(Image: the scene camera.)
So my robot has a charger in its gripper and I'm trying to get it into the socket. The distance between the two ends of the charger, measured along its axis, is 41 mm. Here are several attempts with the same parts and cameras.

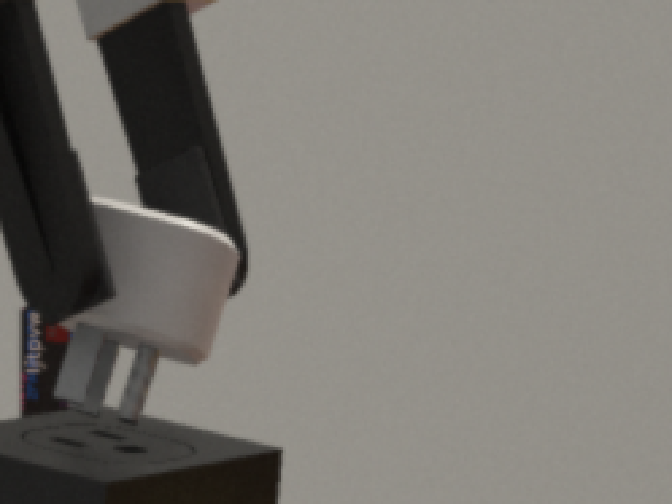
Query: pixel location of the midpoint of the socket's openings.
(108, 443)
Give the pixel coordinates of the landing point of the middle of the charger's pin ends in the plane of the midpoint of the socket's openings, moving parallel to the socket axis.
(96, 443)

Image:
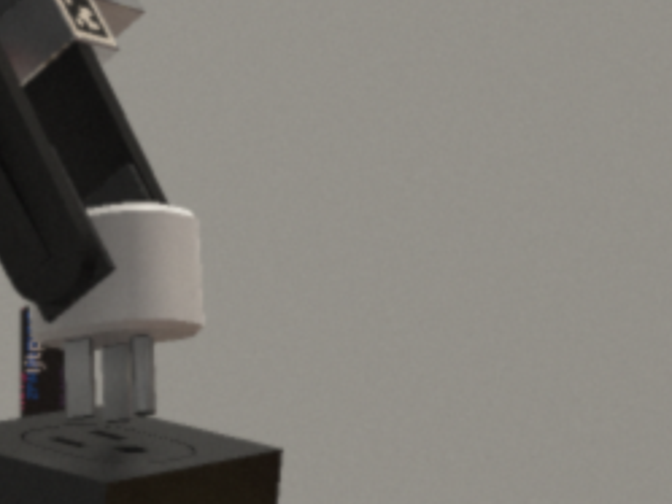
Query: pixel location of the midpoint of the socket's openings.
(108, 443)
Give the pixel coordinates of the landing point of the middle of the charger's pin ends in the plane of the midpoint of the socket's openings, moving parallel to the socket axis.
(118, 444)

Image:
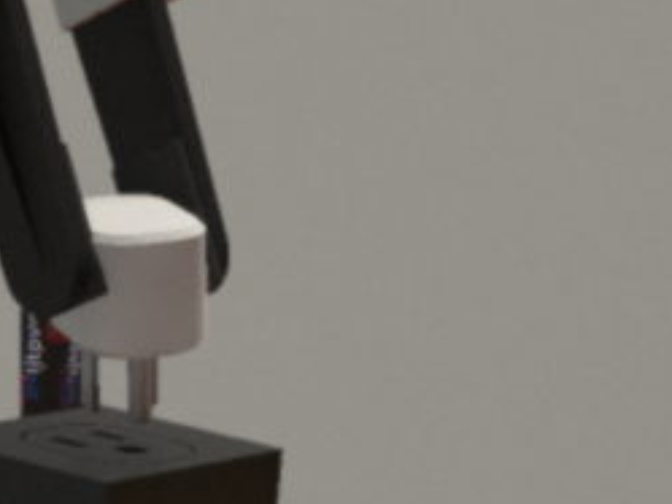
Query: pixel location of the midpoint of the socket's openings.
(108, 443)
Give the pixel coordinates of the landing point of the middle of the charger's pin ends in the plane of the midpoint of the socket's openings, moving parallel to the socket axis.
(126, 447)

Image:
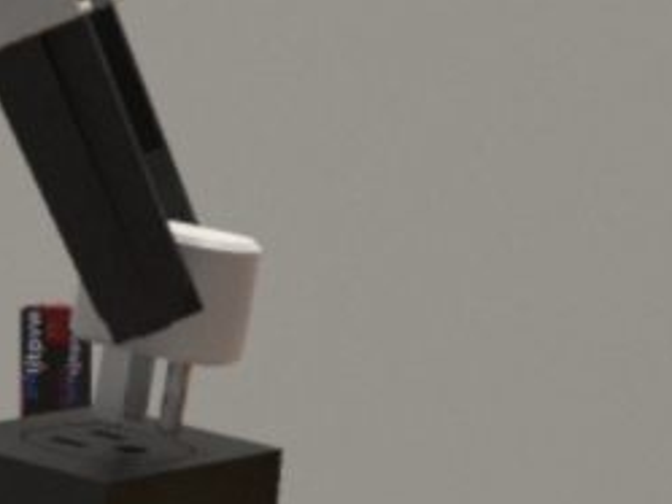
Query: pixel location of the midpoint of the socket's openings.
(108, 443)
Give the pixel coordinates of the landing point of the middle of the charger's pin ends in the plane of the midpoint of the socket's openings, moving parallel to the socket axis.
(139, 443)

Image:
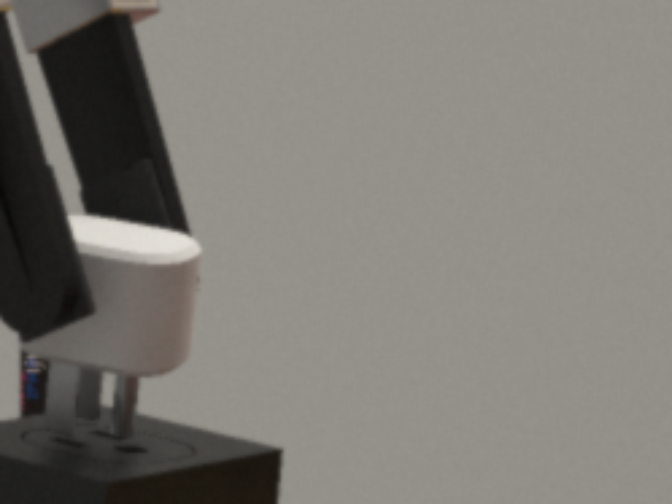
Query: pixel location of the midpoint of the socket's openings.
(108, 443)
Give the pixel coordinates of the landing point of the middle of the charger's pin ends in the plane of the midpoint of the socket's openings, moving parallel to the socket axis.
(94, 439)

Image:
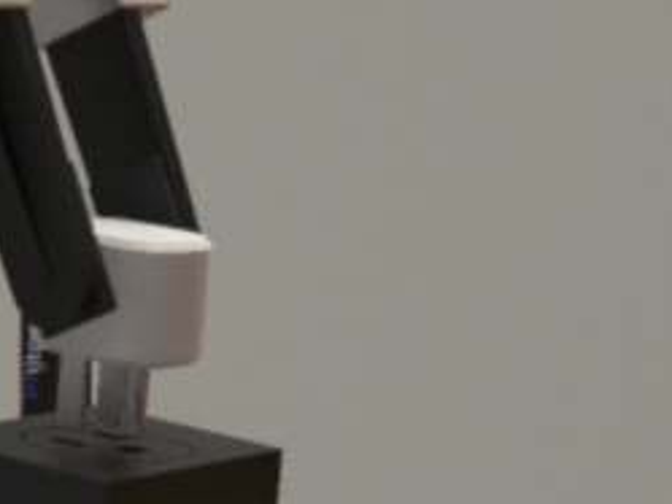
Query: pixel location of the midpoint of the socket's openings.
(108, 443)
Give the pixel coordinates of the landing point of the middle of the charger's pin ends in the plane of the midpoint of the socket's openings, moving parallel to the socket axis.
(108, 443)

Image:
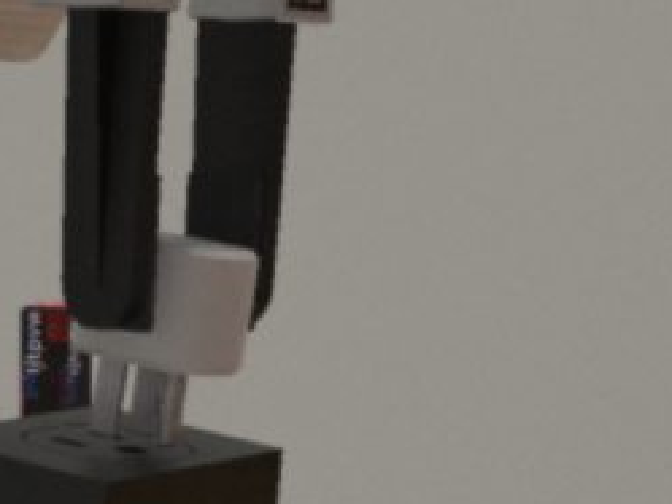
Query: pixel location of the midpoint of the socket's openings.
(108, 443)
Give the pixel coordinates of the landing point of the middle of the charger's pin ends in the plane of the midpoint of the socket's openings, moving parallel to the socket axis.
(141, 449)

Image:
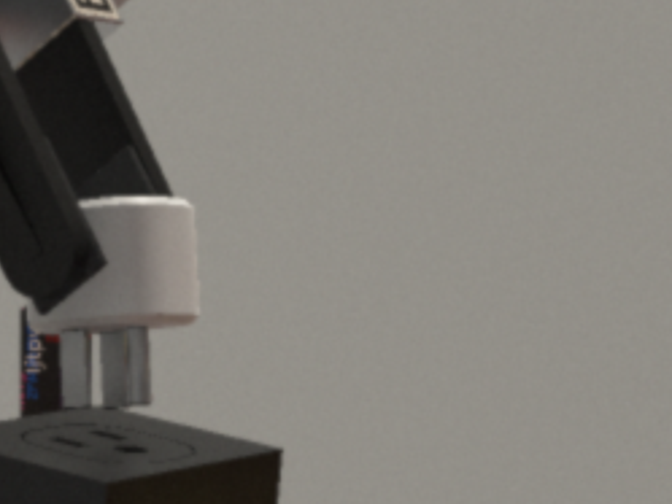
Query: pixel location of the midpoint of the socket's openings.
(108, 443)
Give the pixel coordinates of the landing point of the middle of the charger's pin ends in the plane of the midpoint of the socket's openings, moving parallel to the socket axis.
(114, 442)
